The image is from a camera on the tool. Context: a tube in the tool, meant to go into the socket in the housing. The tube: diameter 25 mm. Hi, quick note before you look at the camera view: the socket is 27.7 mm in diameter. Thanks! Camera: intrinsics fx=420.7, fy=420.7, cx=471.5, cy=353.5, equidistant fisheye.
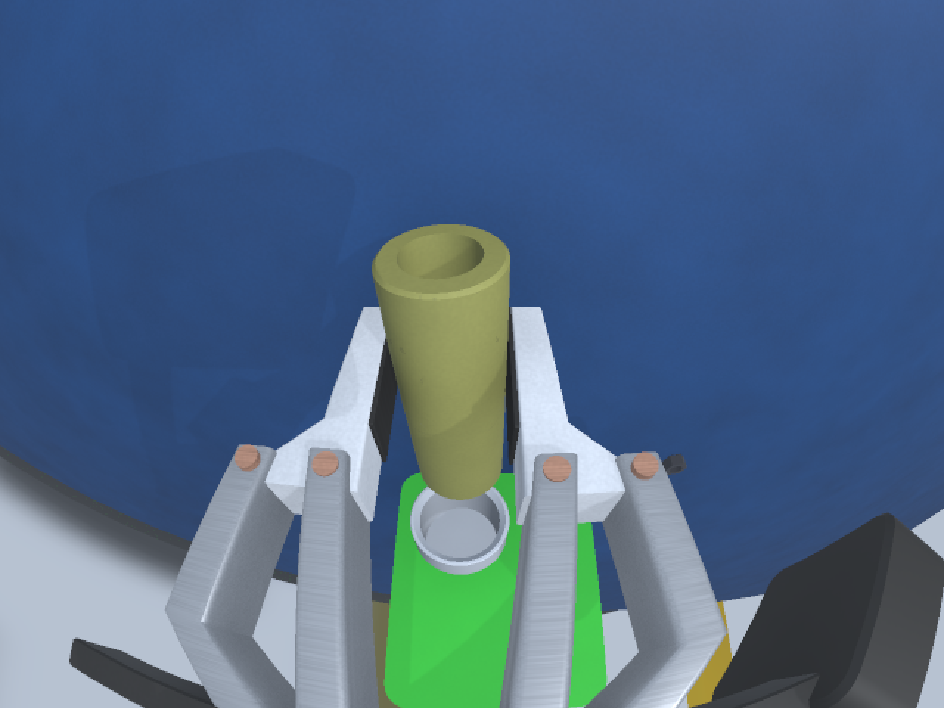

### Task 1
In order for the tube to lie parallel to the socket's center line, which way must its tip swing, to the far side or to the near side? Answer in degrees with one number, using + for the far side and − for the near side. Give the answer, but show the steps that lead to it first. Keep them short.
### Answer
Tip at [460, 462]
50 mm back along its center line: [448, 342]
If it were straight, that would be at [455, 346]
The difference has a component of 4.8 px to the far side
At about 3.39 px/mm, that's 4.8 / 3.39 = 1.4 mm
Its back end leans asin(1.4 / 50) = 2° that way, so its tip points to the near side
=> +2
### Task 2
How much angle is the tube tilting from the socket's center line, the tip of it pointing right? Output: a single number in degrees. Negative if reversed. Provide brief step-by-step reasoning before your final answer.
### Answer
Tip at [460, 462]
50 mm back along its center line: [448, 342]
If it were straight, that would be at [455, 346]
The difference has a component of 6.6 px left
At about 4.77 px/mm, that's 6.6 / 4.77 = 1.4 mm
Its back end leans asin(1.4 / 50) = 2° that way, so its tip points right
=> +2
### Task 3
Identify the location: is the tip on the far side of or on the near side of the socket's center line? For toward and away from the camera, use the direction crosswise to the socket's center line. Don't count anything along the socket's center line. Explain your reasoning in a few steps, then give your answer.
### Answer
Tip at [460, 462], socket at [459, 518]
Gap along the axis ≈ 24.9 mm
Pushed straight in, it lands at [462, 496]
Its miss has a component of 21.8 px to the far side
Scale that way ≈ 2.61 px/mm
Offset = 21.8 / 2.61 = 8.4 mm
=> Far side
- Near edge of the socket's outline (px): [462, 556]
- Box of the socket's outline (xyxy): [419, 482, 499, 555]
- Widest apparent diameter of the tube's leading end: 82 px
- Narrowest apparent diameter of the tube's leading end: 70 px
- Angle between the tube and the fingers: 92 degrees
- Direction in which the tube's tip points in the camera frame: [0.03, 0.71, 0.71]
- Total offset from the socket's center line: 8.5 mm
